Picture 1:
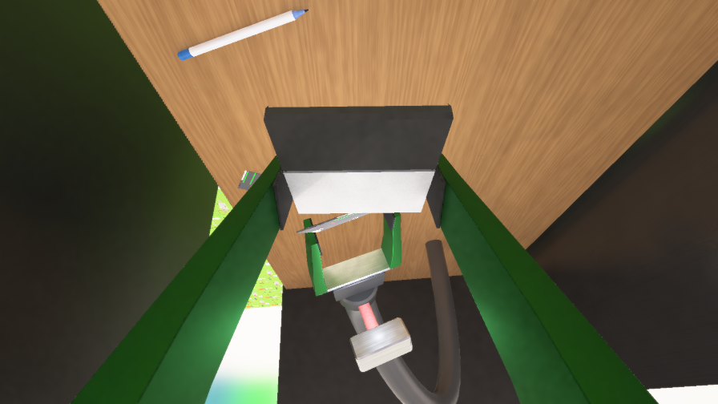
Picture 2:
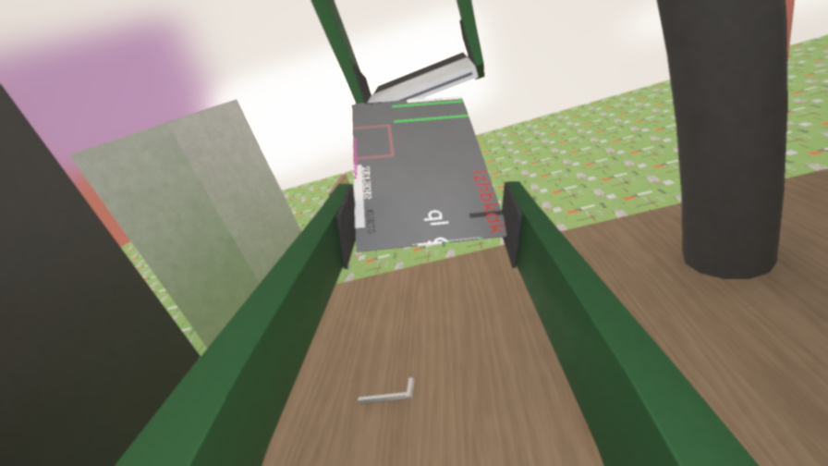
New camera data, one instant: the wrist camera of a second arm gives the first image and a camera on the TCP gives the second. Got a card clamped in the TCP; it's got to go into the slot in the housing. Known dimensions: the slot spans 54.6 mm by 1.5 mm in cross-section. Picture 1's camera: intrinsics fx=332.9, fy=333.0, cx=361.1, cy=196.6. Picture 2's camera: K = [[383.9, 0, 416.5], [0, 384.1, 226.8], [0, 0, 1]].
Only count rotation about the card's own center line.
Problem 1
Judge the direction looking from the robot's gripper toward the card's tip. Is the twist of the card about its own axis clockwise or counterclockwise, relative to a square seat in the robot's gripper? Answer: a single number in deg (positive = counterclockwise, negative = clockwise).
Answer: -2
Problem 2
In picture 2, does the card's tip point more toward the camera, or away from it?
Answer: away
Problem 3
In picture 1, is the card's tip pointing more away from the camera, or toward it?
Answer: toward
